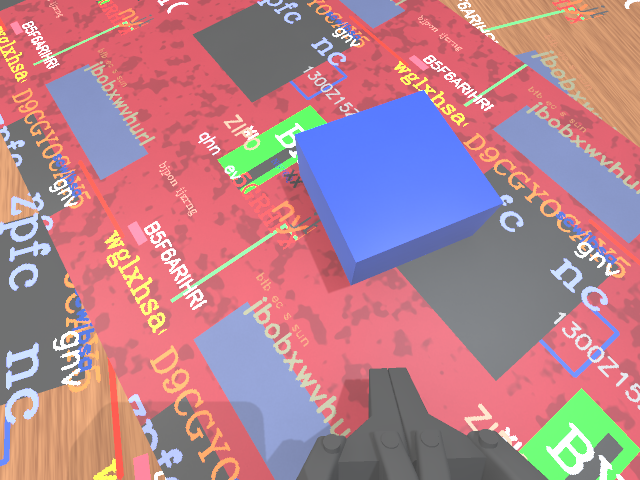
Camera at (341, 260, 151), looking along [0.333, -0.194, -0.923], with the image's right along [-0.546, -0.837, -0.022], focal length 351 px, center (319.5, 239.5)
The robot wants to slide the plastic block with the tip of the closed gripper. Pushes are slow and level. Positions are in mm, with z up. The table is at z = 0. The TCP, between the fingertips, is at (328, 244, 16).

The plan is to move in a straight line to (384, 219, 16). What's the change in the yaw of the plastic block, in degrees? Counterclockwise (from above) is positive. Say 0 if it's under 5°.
-18

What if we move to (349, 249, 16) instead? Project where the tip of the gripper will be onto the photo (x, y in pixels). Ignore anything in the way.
(340, 349)

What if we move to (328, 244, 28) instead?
(392, 391)
